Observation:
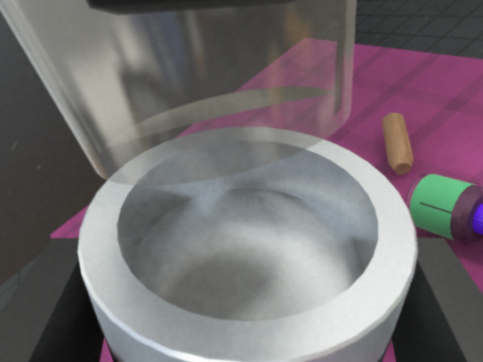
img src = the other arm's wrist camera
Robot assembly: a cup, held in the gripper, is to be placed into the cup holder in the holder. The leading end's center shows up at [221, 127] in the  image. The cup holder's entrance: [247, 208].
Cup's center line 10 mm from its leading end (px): [204, 56]
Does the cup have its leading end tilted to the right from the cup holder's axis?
Yes
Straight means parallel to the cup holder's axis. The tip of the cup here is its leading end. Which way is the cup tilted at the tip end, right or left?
Right
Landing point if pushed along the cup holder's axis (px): [224, 189]
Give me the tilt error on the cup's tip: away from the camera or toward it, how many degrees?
Toward the camera, 14°
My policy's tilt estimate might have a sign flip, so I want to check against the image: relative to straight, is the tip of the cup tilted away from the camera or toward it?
The tip is tilted toward the camera.
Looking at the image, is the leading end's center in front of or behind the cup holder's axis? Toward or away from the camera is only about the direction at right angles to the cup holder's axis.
Behind
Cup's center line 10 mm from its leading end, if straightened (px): [219, 60]
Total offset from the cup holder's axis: 6 mm
